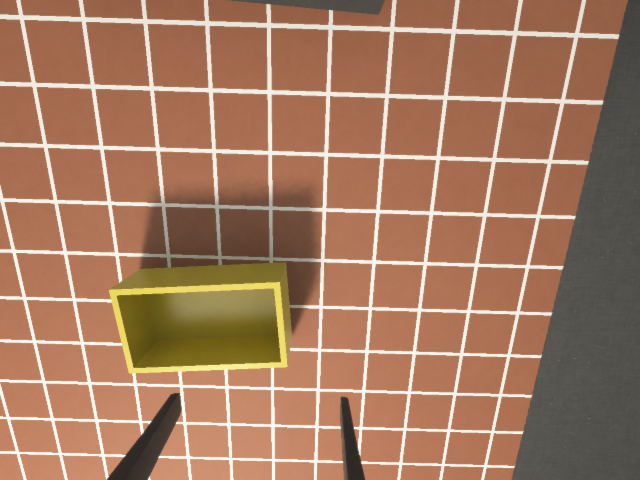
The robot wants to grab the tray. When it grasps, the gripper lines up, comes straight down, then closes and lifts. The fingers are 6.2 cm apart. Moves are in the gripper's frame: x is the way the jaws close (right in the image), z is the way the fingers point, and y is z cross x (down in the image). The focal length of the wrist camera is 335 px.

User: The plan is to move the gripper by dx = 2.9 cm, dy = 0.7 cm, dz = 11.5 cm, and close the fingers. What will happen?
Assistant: A finger hits the tray on the way in.

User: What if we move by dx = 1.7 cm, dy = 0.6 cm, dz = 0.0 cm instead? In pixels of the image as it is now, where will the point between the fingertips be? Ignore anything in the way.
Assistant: (303, 417)
